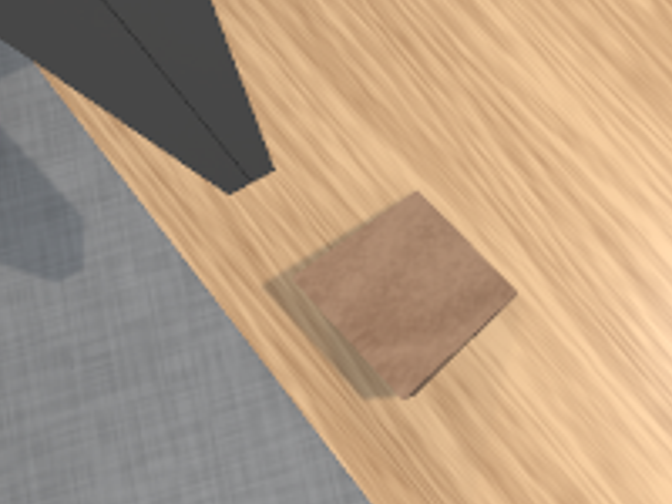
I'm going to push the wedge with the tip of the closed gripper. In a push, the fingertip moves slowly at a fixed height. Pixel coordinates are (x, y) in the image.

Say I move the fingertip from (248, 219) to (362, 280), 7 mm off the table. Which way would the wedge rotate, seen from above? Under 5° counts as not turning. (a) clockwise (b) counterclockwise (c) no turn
c
